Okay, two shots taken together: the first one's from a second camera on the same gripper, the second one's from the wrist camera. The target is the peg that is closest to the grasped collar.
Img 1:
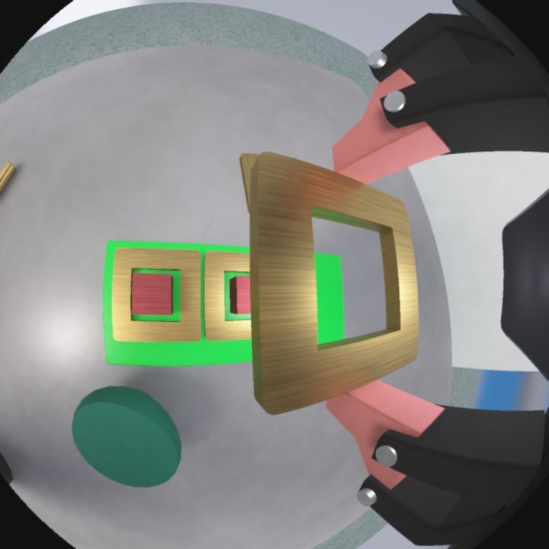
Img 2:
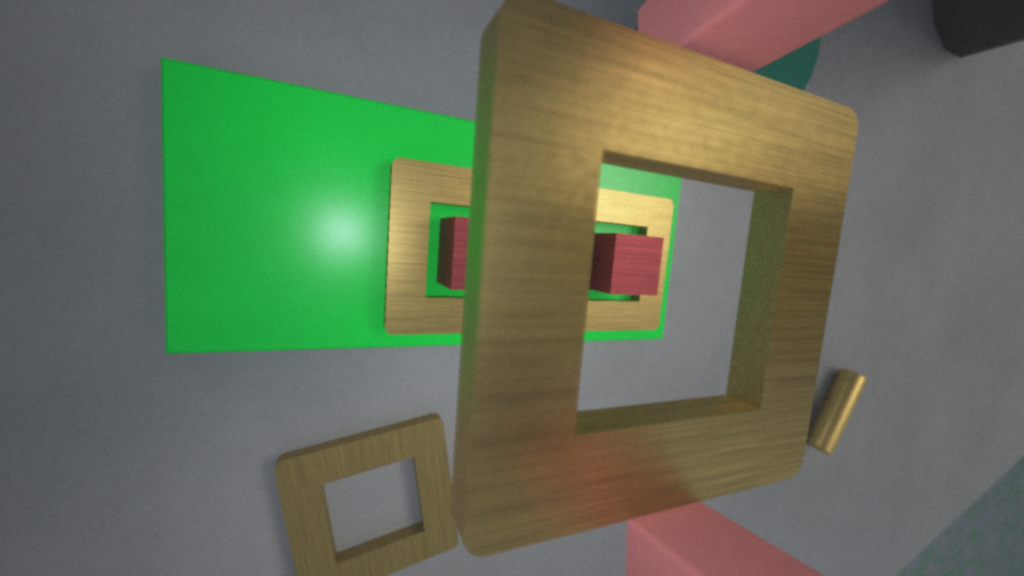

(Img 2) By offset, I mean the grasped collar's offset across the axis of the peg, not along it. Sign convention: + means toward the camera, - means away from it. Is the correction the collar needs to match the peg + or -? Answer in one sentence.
The correction is -.

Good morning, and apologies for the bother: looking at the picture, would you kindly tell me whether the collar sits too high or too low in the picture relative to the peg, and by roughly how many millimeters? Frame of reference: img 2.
Too low, by 1.1 mm

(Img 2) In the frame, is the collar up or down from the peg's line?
It's down from the line in the frame.

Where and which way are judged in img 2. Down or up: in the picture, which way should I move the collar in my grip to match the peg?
up
